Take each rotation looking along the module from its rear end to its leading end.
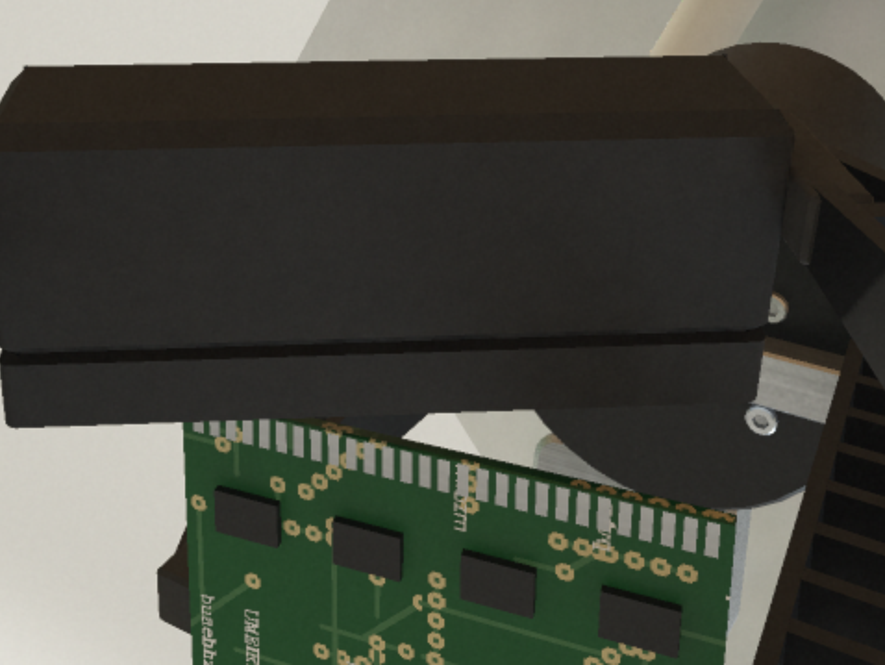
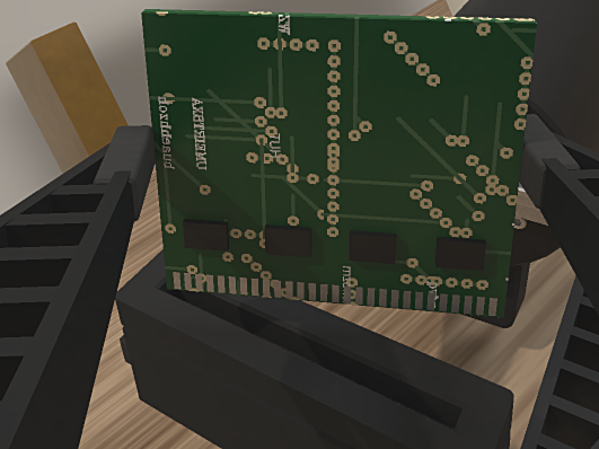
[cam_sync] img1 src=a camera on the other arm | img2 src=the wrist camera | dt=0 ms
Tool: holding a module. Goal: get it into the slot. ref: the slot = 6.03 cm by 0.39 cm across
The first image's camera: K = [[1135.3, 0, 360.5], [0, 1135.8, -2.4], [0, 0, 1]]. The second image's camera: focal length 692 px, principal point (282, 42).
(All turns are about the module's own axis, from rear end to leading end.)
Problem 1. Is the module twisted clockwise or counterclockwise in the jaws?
Clockwise
